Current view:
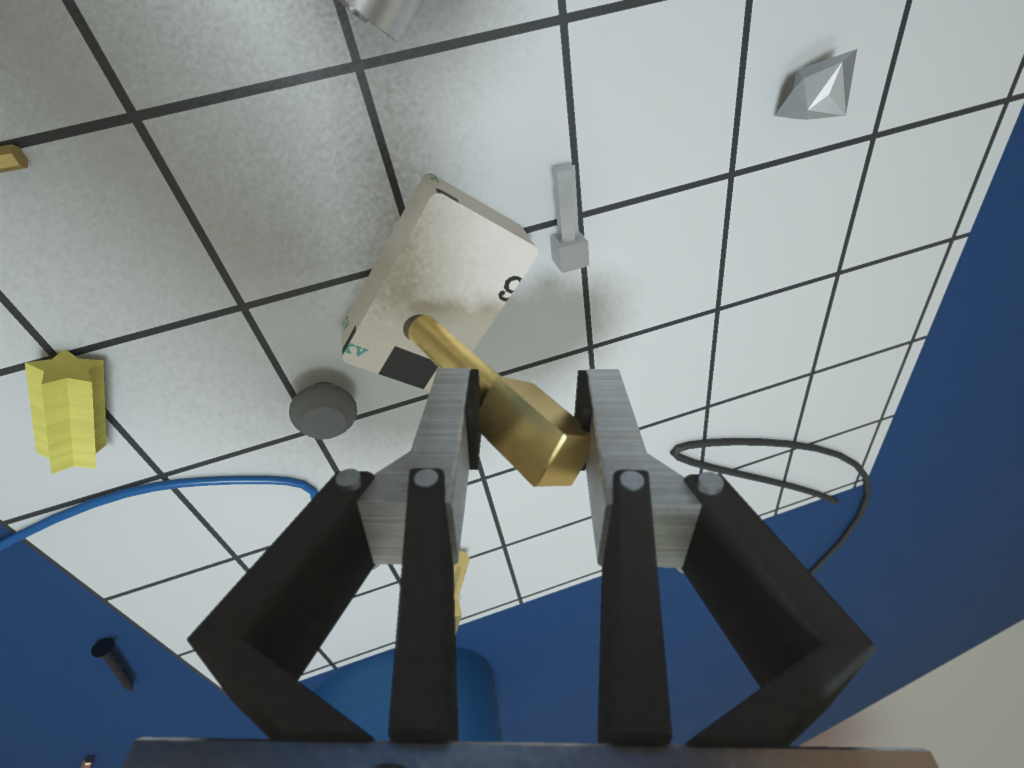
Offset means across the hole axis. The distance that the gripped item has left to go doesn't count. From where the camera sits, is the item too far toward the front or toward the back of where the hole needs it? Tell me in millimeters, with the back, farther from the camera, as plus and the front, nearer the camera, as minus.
-7.6 mm
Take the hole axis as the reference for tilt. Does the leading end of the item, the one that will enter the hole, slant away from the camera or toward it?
toward
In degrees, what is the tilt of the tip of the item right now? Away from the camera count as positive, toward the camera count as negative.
-3.3°
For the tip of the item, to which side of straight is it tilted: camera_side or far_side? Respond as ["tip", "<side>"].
["tip", "camera_side"]
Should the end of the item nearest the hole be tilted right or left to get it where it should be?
right
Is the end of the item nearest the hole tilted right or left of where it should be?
left
